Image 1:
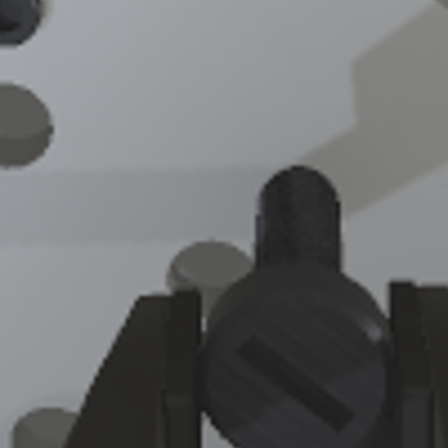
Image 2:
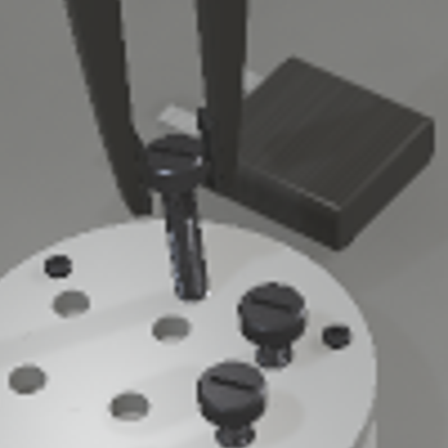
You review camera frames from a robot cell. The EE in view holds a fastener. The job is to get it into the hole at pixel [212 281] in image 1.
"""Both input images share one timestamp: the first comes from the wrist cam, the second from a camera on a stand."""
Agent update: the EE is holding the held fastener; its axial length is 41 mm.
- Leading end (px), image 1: [298, 204]
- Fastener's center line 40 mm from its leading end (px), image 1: [296, 377]
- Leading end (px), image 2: [192, 292]
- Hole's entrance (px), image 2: [171, 329]
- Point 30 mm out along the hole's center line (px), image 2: [163, 237]
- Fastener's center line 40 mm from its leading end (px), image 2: [172, 156]
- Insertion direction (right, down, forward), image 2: [0.08, 0.74, 0.66]
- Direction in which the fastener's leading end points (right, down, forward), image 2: [0.14, 0.81, 0.57]
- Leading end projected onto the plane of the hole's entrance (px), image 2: [193, 294]
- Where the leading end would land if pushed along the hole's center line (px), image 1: [298, 201]
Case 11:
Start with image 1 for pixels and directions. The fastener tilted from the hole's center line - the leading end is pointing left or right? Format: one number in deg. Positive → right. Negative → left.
1.3
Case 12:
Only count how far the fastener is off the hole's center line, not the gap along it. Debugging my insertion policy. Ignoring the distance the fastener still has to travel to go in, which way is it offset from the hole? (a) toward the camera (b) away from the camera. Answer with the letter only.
a
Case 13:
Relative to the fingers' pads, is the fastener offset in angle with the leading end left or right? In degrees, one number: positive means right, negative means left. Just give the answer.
1.2
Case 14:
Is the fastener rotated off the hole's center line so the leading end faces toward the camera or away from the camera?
Away
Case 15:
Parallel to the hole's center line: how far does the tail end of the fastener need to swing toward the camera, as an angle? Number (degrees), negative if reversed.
-7.4
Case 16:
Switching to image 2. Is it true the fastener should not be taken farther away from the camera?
Yes
